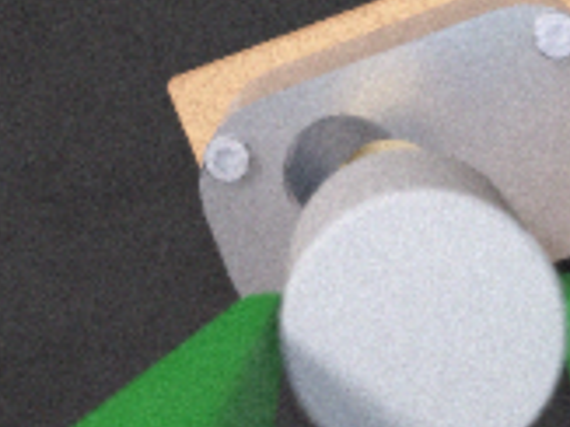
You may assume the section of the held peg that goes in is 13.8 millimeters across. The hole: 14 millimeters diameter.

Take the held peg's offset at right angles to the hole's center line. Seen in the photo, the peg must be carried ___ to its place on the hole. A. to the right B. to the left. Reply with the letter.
B
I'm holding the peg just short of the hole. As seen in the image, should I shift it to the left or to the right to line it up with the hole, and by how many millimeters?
To the left, 5.8 mm
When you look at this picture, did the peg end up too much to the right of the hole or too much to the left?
right
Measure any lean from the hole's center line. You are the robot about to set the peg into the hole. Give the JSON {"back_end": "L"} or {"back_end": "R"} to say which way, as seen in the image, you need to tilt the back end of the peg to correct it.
{"back_end": "L"}
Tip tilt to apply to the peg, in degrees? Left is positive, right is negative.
-2°
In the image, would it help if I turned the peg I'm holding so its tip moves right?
Yes
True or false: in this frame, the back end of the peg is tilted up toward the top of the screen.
True
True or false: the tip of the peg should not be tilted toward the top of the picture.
False
